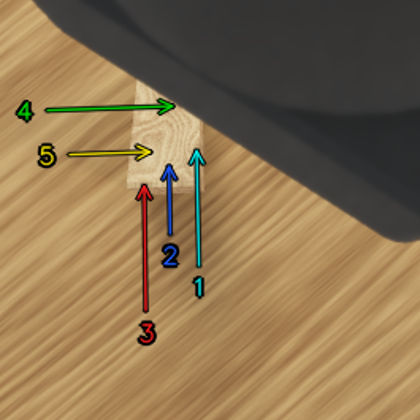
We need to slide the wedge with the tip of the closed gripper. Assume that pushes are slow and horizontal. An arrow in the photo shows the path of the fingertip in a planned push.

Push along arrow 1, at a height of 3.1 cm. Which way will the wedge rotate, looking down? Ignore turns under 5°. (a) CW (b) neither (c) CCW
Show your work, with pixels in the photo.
The push goes from (198, 265) to (196, 150).
In the photo, it goes mostly up.
The center of mass is at (168, 149). Projected to the push's height, it's at (163, 144).
The push's line passes right of the center of mass.
Pushing up, right of the center of mass, turns it counterclockwise.
Answer: c
